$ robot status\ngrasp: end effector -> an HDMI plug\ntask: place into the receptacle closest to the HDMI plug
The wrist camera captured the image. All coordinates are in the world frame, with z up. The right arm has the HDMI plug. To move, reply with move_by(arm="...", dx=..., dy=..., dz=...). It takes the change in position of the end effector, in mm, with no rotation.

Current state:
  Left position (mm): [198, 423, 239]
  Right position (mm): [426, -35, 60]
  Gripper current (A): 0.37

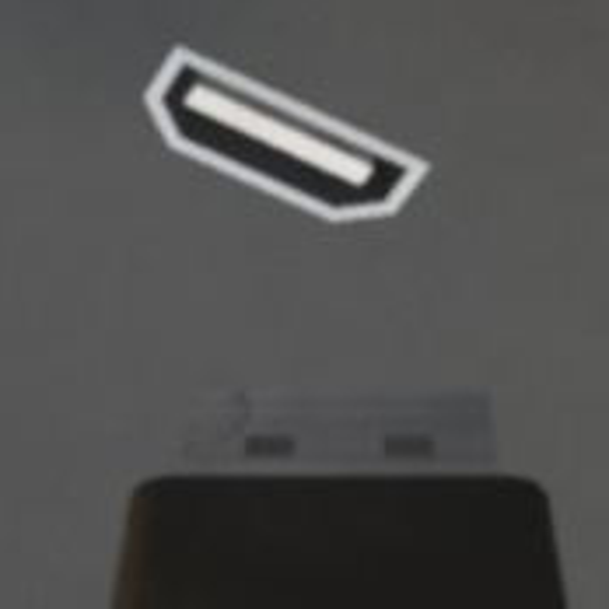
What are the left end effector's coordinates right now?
[198, 423, 239]
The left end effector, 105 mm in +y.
move_by(arm="left", dx=0, dy=105, dz=0)
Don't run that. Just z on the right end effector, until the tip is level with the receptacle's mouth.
move_by(arm="right", dx=0, dy=0, dz=-17)
